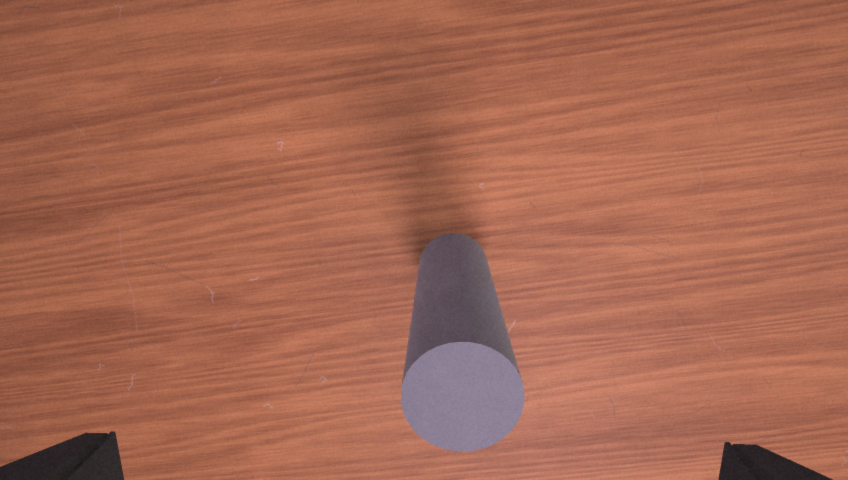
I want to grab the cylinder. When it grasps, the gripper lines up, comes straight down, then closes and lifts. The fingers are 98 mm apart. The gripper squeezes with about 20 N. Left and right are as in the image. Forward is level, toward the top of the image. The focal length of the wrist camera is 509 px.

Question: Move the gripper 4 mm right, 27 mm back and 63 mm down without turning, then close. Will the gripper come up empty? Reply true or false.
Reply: true

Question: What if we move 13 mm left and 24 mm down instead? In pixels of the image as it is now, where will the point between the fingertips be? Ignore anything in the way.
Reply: (358, 385)

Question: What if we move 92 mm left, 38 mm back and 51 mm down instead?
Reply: (103, 448)

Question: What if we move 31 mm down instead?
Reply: (421, 369)
